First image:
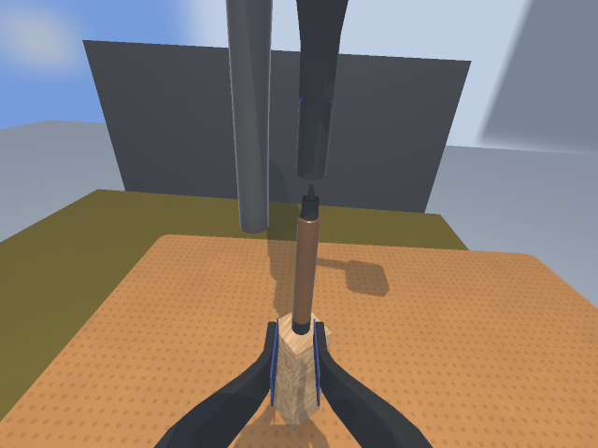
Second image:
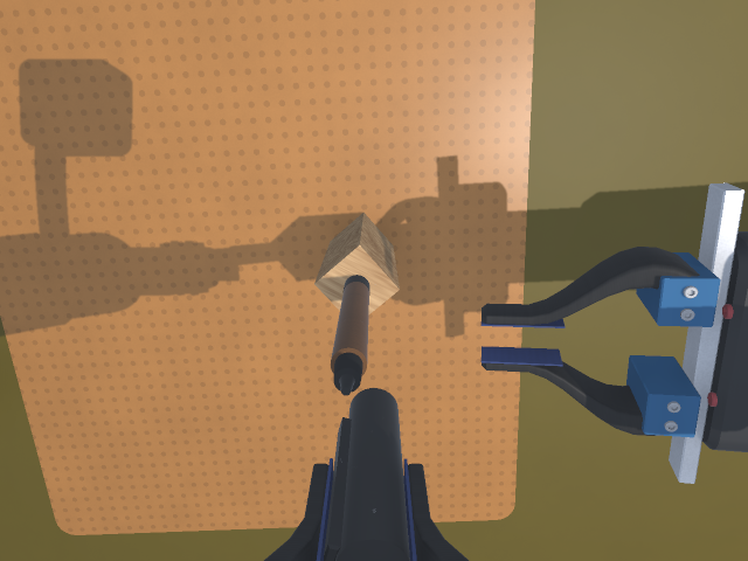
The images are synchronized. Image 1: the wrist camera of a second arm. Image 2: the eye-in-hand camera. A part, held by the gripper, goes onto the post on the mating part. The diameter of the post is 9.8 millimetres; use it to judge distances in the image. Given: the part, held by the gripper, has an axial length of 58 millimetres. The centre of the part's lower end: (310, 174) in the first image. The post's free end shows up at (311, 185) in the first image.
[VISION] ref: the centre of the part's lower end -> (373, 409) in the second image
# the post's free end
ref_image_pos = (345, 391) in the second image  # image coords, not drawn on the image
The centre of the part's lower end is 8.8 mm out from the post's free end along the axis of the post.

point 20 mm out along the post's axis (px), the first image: (314, 146)
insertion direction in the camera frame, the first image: [-0.05, 0.87, 0.50]
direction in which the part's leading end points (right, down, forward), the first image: [-0.05, 0.87, 0.49]
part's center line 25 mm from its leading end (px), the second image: (373, 462)
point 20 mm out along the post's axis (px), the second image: (342, 428)
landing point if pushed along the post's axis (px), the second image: (373, 394)
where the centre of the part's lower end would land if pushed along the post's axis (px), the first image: (309, 191)
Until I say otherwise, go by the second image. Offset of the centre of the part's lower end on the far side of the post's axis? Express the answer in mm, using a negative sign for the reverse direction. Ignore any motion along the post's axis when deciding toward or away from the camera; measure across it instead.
0.4
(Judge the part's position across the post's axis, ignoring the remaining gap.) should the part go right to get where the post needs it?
no
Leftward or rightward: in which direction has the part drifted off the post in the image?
Rightward
